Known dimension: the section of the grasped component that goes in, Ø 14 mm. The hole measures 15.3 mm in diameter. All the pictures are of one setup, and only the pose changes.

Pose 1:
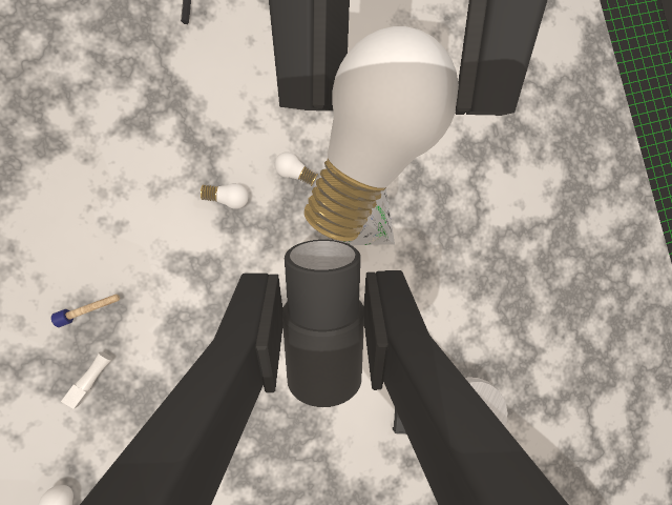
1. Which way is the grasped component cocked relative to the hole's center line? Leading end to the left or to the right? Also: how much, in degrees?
Left, 24 degrees
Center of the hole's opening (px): (322, 254)
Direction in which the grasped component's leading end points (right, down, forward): [-0.41, 0.76, 0.50]

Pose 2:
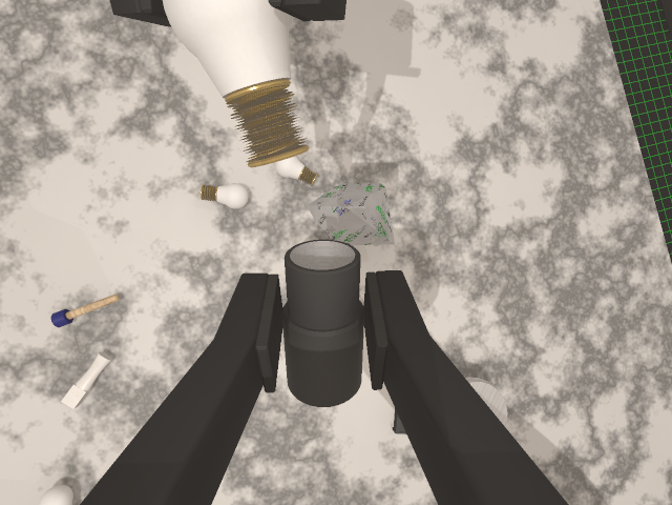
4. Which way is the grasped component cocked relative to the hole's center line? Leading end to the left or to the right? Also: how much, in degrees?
Right, 15 degrees
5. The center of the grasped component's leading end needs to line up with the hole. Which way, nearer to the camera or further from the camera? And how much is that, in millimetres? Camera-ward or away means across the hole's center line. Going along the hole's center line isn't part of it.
Nearer, 2.1 mm
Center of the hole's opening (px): (322, 254)
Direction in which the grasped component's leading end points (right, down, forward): [0.26, 0.90, 0.35]
